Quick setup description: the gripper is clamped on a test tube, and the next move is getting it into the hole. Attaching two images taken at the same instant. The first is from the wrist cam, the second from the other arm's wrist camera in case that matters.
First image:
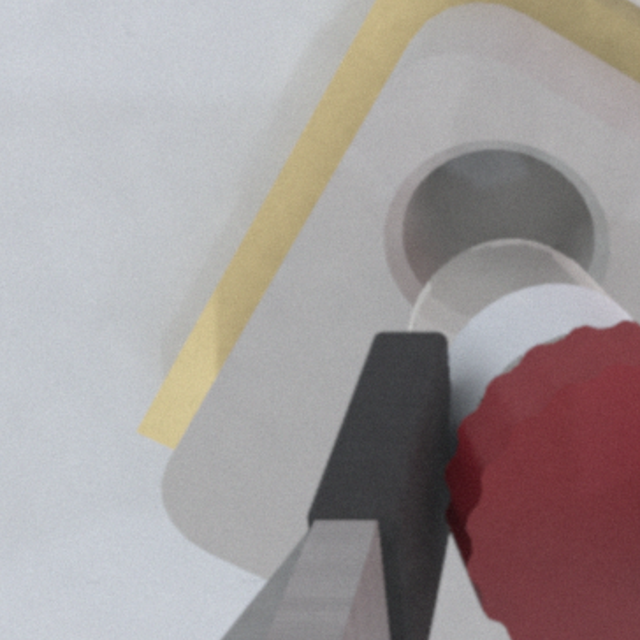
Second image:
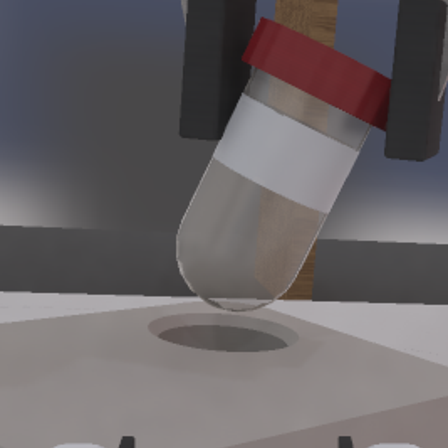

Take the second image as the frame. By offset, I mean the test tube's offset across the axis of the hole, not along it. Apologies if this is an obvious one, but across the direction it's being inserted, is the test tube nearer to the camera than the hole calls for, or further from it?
nearer
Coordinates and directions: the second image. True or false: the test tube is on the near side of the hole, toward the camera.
True
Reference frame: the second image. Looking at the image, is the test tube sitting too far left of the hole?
Yes
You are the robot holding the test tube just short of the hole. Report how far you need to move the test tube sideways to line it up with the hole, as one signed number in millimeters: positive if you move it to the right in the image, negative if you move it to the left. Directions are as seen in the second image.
+3 mm
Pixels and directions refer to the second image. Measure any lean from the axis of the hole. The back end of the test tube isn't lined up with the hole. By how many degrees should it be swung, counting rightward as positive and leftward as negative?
-22°
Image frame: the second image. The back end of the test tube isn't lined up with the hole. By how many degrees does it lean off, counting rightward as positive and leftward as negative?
+22°
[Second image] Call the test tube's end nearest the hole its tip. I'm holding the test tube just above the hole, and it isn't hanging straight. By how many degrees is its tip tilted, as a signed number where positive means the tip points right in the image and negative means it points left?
-22°
